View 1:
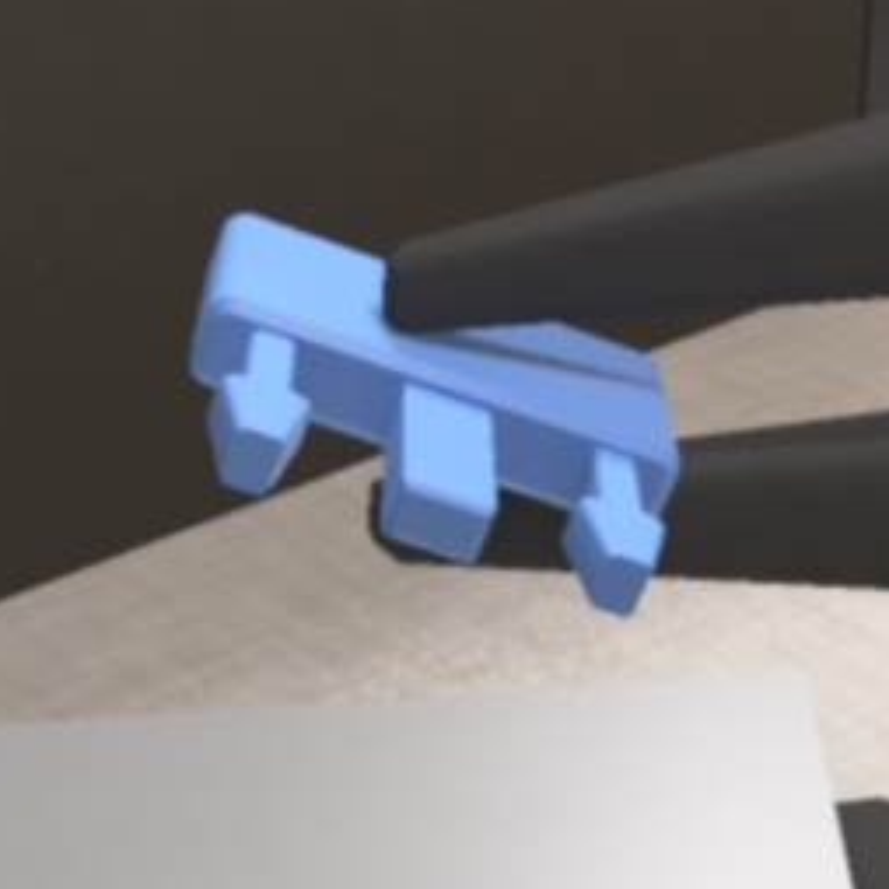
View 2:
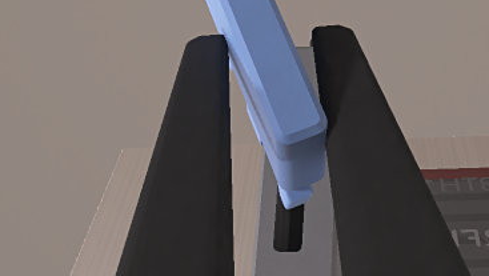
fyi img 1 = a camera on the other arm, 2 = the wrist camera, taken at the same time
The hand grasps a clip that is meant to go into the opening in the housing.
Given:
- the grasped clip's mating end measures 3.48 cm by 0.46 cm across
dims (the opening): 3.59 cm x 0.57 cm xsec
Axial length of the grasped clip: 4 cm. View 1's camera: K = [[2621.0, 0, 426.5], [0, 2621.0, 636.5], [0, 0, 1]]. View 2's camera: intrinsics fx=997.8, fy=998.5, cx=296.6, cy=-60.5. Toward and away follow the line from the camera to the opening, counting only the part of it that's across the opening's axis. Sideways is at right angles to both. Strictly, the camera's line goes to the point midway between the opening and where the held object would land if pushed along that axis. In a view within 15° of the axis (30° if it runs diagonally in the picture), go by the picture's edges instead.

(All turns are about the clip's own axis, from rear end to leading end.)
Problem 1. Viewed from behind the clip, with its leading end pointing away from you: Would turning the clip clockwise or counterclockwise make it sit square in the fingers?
Clockwise
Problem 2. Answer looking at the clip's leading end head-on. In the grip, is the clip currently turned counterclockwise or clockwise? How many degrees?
Clockwise, 17 deg
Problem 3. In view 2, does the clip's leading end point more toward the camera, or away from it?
Away
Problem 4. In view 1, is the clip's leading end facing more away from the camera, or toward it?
Toward
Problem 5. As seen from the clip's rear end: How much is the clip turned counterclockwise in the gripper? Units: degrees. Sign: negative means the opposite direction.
17
